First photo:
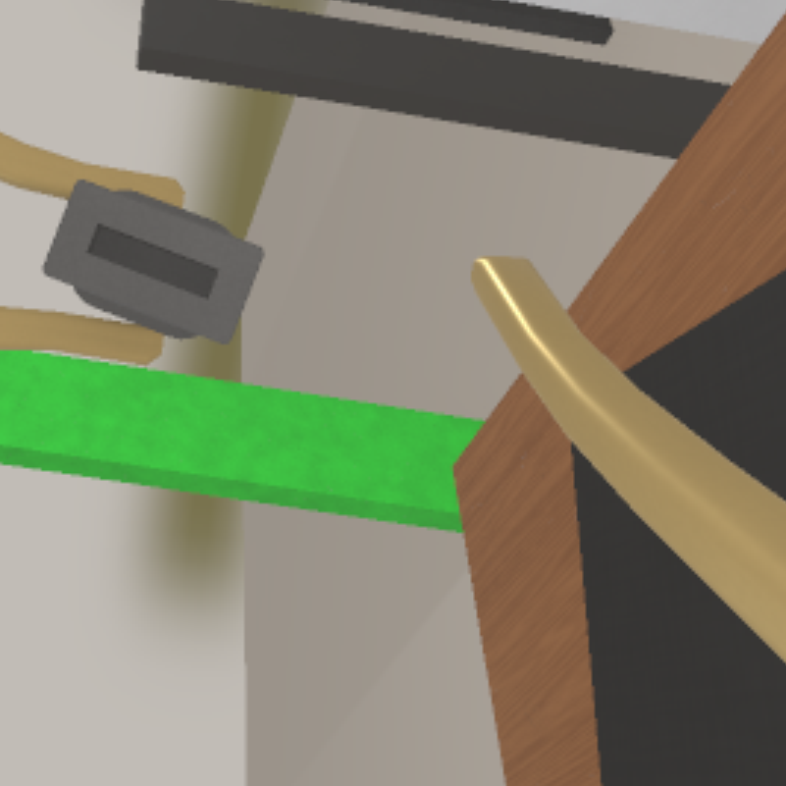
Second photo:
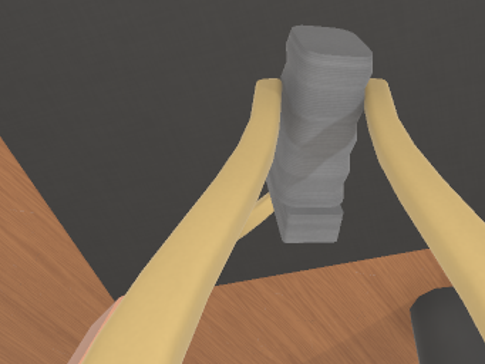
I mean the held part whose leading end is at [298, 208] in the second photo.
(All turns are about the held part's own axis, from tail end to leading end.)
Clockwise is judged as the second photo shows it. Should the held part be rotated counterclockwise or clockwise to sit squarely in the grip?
clockwise

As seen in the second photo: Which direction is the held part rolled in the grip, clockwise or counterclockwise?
counterclockwise

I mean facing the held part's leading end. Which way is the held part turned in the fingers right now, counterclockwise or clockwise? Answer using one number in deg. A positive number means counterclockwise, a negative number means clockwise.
-12.8

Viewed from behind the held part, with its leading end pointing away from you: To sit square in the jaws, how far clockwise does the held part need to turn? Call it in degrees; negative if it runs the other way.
12.8
